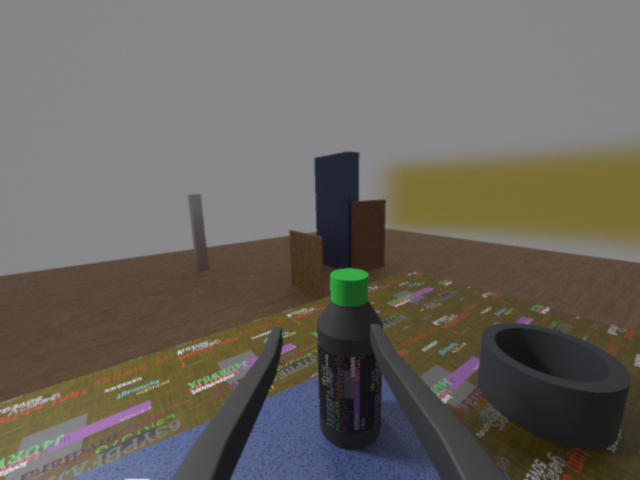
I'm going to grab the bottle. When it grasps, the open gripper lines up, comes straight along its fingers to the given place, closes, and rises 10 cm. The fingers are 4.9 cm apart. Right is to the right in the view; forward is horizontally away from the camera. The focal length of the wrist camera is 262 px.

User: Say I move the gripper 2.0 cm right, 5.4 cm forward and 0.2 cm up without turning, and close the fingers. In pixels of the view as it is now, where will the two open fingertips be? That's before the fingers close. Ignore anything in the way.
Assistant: [318, 294] and [383, 292]

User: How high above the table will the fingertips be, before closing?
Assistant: 11.4 cm

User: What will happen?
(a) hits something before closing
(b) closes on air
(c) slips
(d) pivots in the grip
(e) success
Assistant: e

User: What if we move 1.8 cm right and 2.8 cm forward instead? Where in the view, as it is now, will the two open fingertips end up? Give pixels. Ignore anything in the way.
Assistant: [315, 311] and [389, 309]

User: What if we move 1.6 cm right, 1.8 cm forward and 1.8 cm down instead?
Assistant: [312, 344] and [389, 342]

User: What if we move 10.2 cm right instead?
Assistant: [465, 331] and [553, 329]
